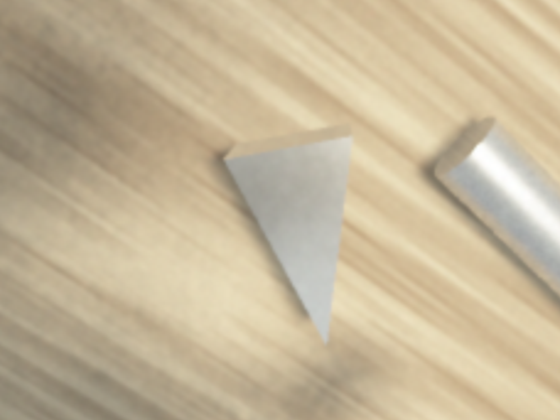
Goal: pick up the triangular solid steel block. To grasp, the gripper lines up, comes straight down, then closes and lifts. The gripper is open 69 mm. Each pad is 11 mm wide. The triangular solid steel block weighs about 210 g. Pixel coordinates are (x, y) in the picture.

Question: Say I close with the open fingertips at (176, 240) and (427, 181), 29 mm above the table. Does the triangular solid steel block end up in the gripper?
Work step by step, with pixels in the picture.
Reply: Way in: clear.
Between the pads: nothing. They close 3 mm short of it.
Answer: No.
